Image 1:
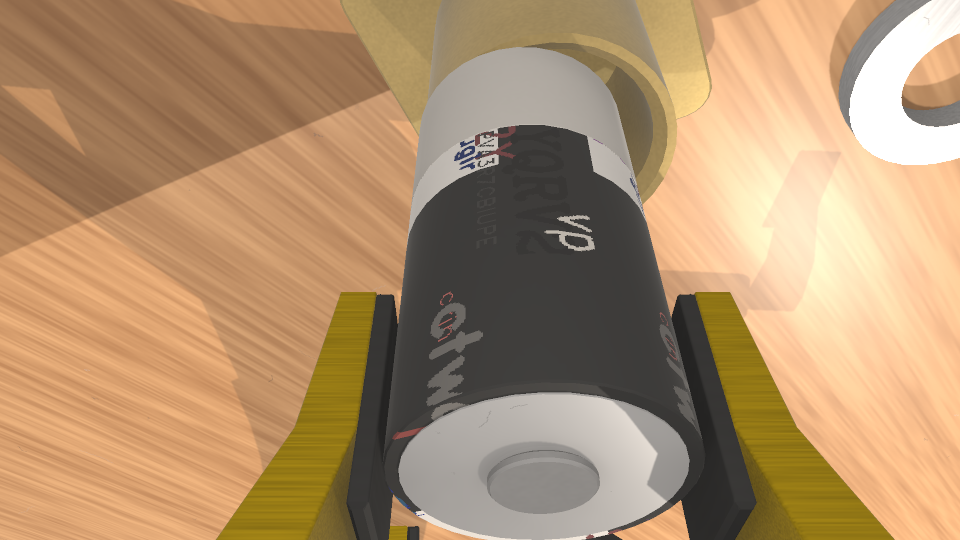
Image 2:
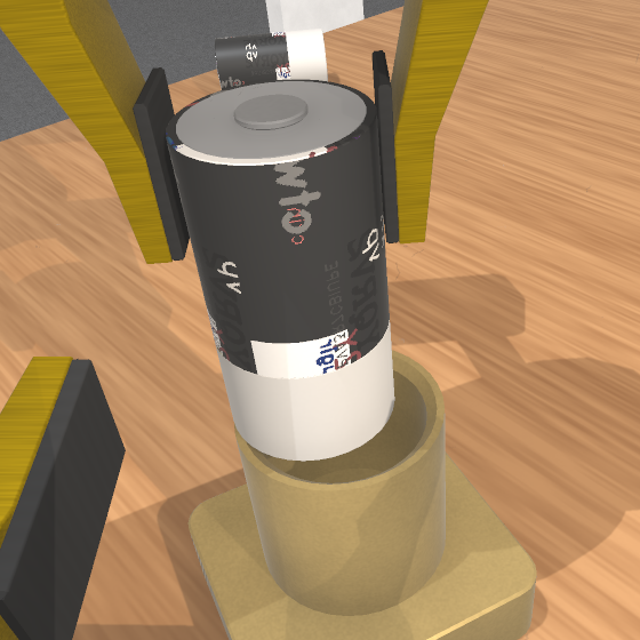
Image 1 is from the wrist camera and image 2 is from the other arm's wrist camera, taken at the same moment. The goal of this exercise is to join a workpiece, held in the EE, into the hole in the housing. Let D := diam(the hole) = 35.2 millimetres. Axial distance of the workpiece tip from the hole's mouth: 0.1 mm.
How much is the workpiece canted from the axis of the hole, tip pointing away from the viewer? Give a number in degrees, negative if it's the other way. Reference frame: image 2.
0
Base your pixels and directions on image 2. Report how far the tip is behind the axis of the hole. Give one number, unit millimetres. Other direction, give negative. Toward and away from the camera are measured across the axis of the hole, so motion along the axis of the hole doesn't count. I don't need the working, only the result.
3.1
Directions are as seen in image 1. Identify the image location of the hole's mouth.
(549,151)
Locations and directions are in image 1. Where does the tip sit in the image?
(519,138)
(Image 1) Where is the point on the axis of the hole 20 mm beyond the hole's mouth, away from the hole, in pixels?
(558,230)
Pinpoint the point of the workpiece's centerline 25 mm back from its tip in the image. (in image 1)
(526,241)
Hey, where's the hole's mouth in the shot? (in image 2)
(339,409)
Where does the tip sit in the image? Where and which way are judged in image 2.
(314,401)
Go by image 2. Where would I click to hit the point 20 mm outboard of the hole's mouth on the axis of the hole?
(329,331)
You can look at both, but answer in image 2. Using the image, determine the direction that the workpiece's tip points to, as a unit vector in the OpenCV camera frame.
[0.06, 0.79, 0.61]
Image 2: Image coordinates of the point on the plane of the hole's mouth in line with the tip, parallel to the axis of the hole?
(314,402)
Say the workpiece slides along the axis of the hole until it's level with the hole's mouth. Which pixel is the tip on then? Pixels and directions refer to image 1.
(519,138)
